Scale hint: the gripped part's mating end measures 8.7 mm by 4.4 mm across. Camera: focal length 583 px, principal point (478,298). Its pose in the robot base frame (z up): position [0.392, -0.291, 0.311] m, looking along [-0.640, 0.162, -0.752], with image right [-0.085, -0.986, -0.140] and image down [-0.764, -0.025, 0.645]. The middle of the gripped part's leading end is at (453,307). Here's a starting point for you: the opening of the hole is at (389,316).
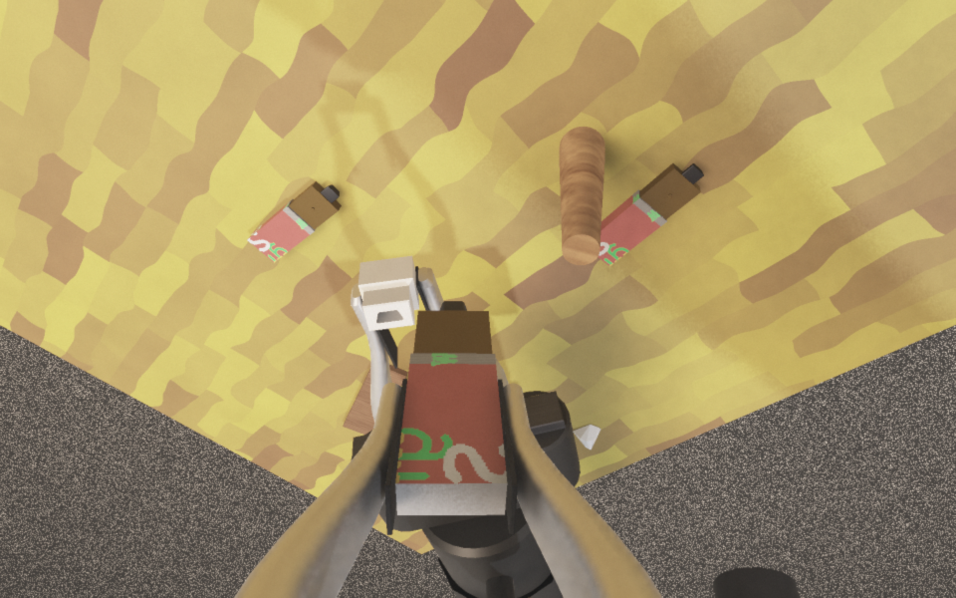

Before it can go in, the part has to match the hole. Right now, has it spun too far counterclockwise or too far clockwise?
clockwise
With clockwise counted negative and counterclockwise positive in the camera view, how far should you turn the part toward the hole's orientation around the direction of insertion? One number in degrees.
+8°
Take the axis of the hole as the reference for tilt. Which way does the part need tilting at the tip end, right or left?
Left
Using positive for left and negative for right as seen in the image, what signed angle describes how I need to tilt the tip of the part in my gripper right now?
4°
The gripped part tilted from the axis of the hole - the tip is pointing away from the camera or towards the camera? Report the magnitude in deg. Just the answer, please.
Away, 9°
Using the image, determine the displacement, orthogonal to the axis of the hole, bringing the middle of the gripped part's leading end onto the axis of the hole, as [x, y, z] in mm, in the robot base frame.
[-9.8, 20.5, 5.1]
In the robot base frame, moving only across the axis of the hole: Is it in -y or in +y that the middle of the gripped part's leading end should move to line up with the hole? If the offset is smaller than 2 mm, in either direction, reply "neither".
+y
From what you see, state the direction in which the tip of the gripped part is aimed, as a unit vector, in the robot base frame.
[-0.16, 0.18, -0.97]
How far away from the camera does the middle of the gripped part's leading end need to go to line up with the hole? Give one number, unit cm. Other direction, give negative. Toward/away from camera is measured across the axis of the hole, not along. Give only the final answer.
1.23
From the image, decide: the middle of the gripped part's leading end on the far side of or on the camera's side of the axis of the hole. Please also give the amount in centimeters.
Camera's side, 1.23 cm
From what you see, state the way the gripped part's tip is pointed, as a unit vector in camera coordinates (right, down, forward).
[-0.03, -0.51, 0.86]
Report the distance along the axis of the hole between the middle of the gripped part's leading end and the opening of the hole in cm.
1.12 cm
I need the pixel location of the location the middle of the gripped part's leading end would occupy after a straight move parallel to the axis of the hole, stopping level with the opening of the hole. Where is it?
(451,283)
